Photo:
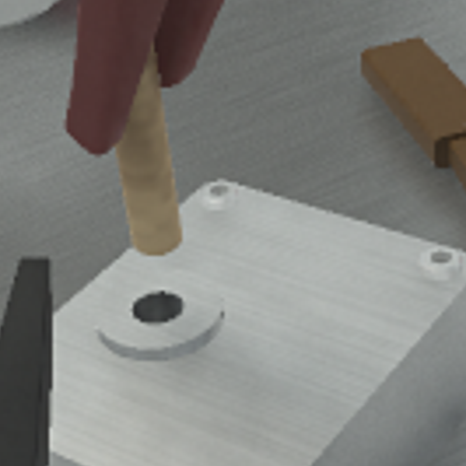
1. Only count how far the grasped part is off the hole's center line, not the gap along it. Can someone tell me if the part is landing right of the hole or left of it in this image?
It's landing right of it.
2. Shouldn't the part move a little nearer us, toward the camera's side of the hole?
No
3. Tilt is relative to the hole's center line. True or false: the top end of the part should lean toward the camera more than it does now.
False
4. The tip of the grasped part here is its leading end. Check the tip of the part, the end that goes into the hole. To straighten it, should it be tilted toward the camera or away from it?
Toward the camera
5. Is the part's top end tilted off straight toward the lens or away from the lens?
Toward the lens, 8.2 degrees.
